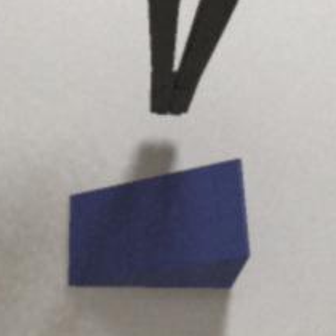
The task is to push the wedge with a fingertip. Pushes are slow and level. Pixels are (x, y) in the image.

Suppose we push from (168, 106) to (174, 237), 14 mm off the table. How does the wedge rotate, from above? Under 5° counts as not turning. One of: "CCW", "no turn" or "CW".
no turn

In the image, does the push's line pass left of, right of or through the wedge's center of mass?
Through it

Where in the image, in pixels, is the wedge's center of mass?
(174, 230)

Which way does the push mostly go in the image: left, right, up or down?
down
